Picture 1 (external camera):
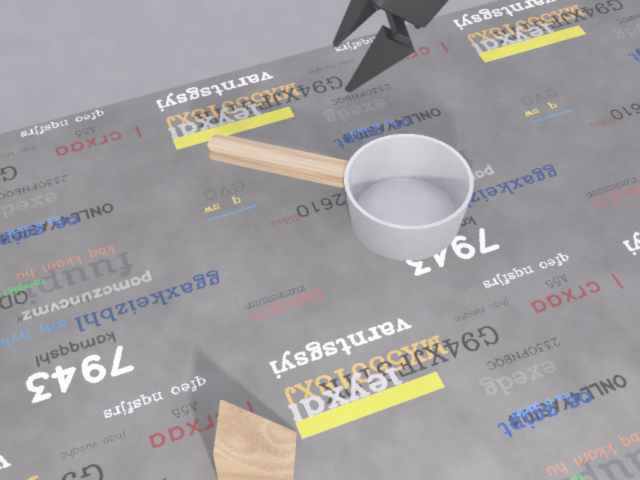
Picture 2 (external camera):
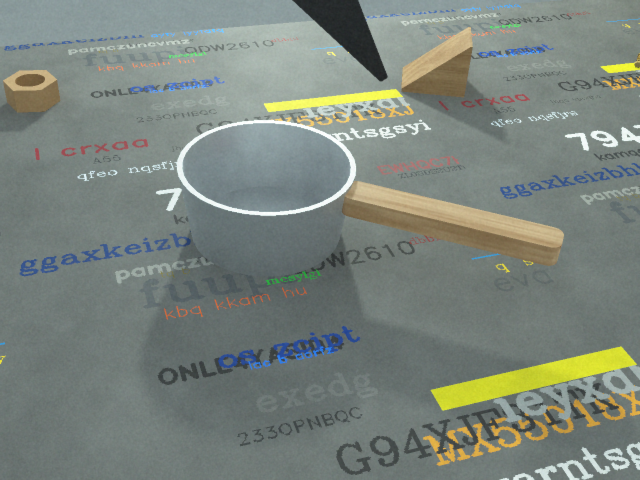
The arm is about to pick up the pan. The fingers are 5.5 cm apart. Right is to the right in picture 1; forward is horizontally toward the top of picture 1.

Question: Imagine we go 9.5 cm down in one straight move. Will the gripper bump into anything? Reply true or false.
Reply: false
